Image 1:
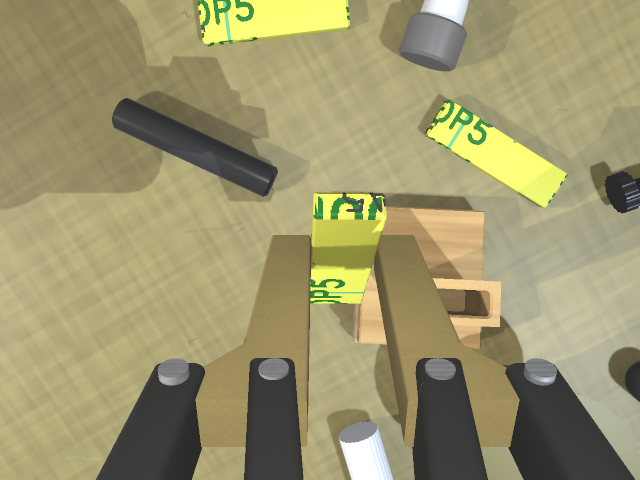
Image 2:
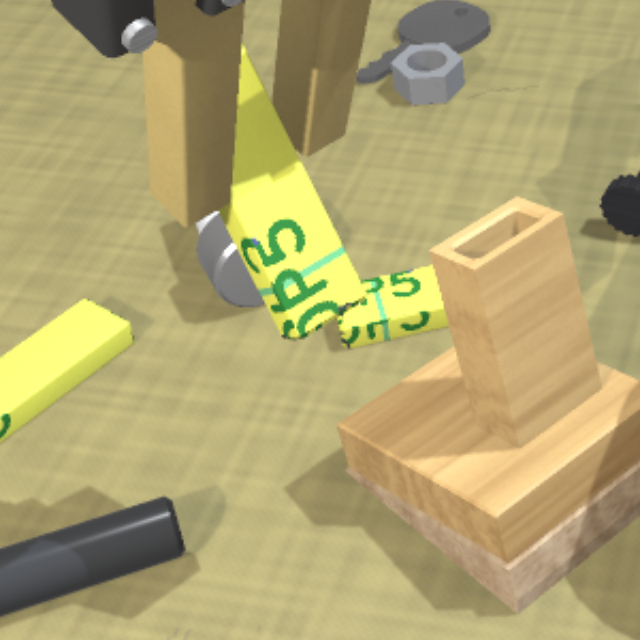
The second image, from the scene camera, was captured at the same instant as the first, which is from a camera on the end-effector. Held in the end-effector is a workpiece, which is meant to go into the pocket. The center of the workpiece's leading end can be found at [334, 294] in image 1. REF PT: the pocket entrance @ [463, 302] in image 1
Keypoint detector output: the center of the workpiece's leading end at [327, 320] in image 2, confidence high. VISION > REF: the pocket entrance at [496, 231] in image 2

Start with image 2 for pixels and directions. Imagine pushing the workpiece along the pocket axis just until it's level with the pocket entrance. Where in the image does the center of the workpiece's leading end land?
[331, 332]
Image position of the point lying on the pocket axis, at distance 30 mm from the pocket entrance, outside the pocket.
[459, 82]
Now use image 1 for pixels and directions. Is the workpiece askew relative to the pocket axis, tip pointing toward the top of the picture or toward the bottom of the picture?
down
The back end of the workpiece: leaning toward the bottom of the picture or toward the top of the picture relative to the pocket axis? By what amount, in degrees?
22 degrees up
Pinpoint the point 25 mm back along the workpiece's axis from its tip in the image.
[340, 257]
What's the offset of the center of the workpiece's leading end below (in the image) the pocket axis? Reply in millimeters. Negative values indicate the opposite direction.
-2
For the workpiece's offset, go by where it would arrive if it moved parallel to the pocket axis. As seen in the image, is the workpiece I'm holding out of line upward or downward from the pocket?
upward
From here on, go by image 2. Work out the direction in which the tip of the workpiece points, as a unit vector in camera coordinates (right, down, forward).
[0.42, 0.90, 0.15]
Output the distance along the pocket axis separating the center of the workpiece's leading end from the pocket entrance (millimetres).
2
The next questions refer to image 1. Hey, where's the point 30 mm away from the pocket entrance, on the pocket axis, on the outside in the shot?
[495, 306]
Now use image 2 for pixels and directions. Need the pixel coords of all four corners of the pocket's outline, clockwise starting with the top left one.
[450, 247], [515, 206], [541, 216], [476, 258]
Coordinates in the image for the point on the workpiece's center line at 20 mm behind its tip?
[273, 213]
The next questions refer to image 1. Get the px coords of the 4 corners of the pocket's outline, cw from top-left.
[435, 288], [491, 291], [490, 316], [434, 314]
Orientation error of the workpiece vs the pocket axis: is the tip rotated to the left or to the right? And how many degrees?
1 degree left
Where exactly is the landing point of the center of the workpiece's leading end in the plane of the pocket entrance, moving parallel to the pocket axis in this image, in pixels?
[334, 293]
